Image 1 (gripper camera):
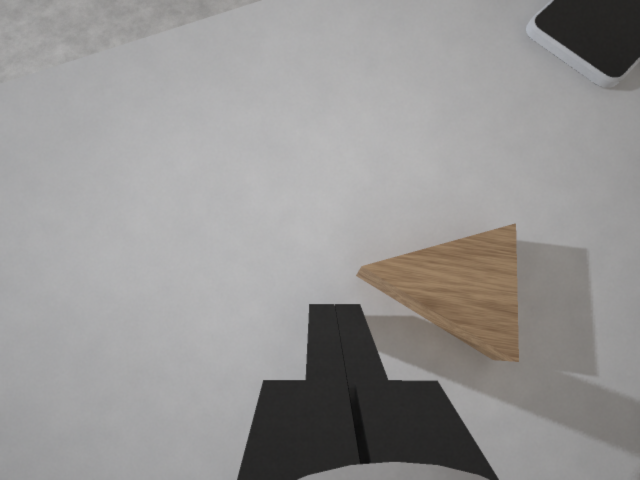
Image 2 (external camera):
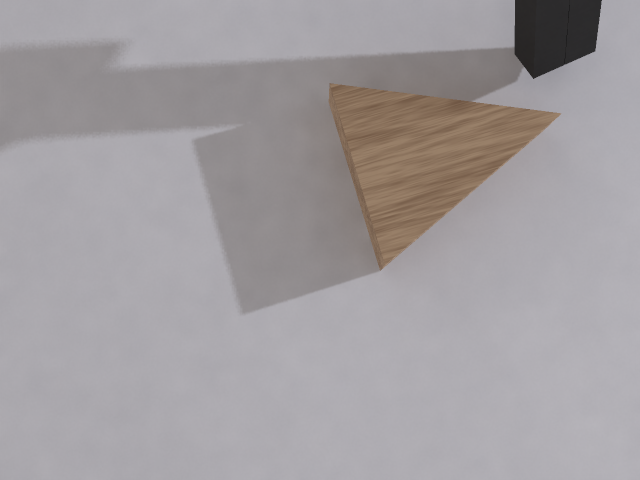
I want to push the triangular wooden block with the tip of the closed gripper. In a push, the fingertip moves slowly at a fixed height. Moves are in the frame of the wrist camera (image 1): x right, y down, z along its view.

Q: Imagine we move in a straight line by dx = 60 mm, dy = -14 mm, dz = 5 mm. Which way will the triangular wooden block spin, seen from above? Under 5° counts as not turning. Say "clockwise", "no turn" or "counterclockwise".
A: clockwise
